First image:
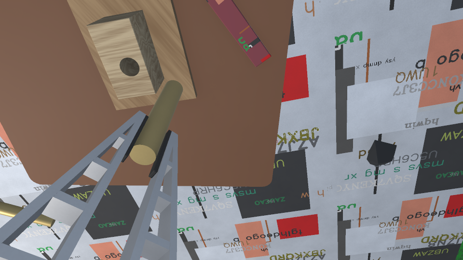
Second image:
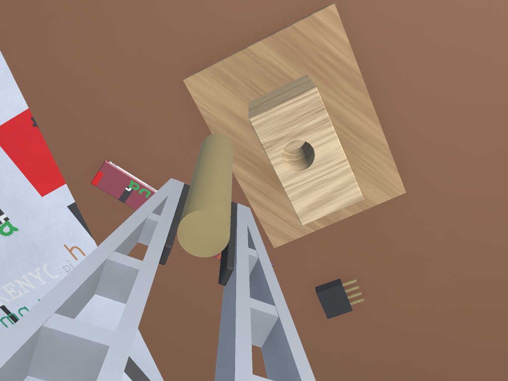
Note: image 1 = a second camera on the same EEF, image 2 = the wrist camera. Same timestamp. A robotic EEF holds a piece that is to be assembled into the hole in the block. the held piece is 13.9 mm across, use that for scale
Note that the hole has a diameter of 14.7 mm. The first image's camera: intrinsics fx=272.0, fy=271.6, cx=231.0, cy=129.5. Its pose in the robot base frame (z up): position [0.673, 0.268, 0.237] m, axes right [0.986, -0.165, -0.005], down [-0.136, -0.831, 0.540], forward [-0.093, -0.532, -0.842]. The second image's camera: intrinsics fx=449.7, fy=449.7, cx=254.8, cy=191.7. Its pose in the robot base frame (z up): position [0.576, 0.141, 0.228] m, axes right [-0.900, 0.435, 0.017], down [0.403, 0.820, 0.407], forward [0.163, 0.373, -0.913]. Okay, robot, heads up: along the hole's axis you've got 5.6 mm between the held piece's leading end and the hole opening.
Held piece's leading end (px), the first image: (173, 88)
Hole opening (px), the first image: (129, 67)
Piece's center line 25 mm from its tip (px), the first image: (166, 104)
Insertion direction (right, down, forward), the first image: [0.00, -0.54, 0.84]
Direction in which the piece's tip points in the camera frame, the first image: [0.03, -0.57, 0.82]
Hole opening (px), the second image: (298, 155)
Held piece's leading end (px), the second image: (217, 149)
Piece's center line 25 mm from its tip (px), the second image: (214, 168)
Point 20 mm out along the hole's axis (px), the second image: (303, 172)
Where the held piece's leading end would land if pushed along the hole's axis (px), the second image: (217, 145)
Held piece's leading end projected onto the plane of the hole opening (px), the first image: (175, 85)
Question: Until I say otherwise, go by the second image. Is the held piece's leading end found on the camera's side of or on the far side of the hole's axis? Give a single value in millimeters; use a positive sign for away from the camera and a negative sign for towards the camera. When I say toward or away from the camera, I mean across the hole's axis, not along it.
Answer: -8
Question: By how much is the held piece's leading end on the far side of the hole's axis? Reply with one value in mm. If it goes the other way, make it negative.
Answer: -8
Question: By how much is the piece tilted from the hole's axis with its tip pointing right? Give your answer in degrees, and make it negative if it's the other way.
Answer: -1.1
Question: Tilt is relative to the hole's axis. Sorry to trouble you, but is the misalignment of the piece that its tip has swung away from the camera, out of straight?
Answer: Yes
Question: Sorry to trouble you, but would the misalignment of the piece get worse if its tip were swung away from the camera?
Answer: Yes
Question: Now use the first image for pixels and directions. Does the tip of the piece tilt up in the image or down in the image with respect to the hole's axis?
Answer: Up
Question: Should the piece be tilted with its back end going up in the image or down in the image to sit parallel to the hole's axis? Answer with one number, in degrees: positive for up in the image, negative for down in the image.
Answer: 1.9
